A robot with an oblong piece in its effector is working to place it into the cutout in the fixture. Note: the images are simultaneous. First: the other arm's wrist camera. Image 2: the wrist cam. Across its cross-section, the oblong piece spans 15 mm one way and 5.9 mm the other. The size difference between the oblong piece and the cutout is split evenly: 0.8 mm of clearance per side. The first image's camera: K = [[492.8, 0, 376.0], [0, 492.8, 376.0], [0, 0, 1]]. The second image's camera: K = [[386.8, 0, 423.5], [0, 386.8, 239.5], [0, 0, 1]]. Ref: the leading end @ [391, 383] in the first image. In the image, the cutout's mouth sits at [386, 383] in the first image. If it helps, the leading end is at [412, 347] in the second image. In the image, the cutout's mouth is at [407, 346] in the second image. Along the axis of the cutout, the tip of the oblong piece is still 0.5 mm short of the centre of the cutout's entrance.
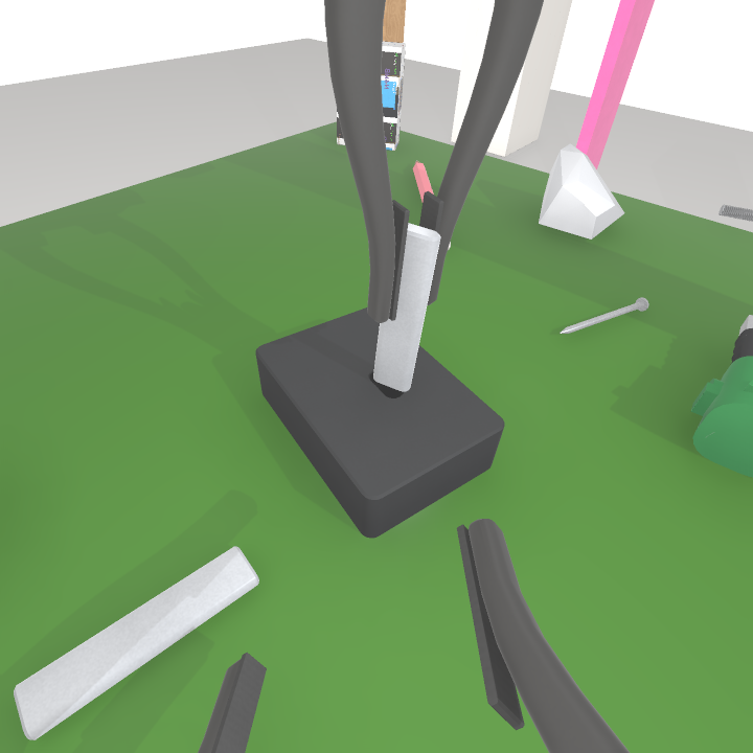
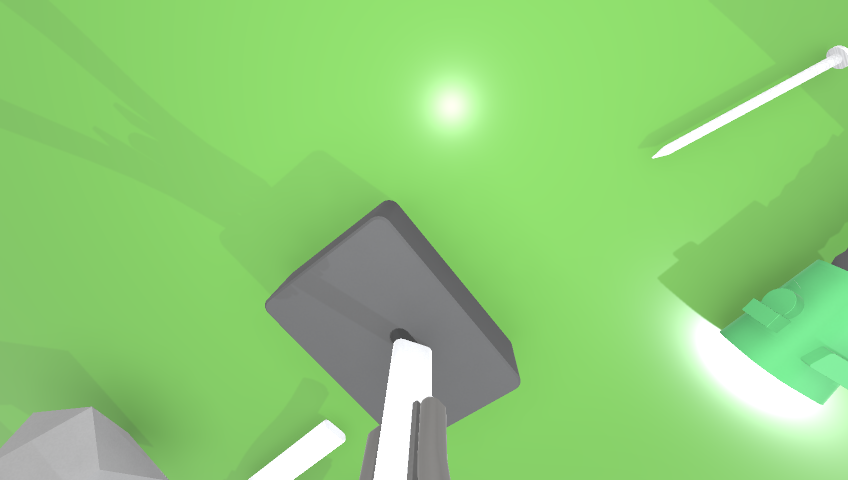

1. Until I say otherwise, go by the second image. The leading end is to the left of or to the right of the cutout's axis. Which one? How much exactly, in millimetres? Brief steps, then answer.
Leading end at [412, 347], cutout at [407, 346]
Gap along the axis ≈ 0.5 mm
Pushed straight in, it lands at [412, 346]
Its miss has a component of 5.6 px to the right
Scale that way ≈ 2.64 px/mm
Offset = 5.6 / 2.64 = 2.1 mm
So: Right, 2.1 mm
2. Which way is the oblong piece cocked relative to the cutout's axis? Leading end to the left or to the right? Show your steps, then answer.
Leading end at [412, 347]
50 mm back along its center line: [404, 467]
If it were straight, that would be at [394, 463]
The difference has a component of 10.6 px to the right
At about 3.9 px/mm, that's 10.6 / 3.9 = 2.7 mm
Its rear end leans asin(2.7 / 50) = 3° that way, so its leading end points to the left
So: Left
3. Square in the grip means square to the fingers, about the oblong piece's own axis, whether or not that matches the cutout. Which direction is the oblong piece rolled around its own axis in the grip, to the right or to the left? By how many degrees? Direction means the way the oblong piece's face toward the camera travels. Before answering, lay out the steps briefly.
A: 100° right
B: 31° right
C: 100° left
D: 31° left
Across its leading end, its midline runs from [396, 342] to [429, 352]
Square in the fingers, that would run from [401, 335] to [423, 359]
So it's rolled about 31° to the left
So: D
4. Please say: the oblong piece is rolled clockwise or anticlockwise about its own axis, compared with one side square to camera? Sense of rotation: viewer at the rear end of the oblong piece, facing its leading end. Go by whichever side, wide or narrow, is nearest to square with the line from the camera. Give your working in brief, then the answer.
Across its leading end, its midline runs from [396, 342] to [429, 352]
Square to the camera, that would run from [395, 346] to [430, 348]
So it's rolled about 16° clockwise
So: Clockwise
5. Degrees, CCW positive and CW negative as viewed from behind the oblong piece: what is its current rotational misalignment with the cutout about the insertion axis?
31°
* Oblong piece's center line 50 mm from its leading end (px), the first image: [409, 270]
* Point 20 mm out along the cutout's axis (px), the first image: [389, 342]
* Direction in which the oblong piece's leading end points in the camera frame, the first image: [-0.09, 0.71, 0.70]
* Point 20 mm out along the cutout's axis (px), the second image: [400, 381]
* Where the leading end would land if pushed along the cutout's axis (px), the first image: [391, 384]
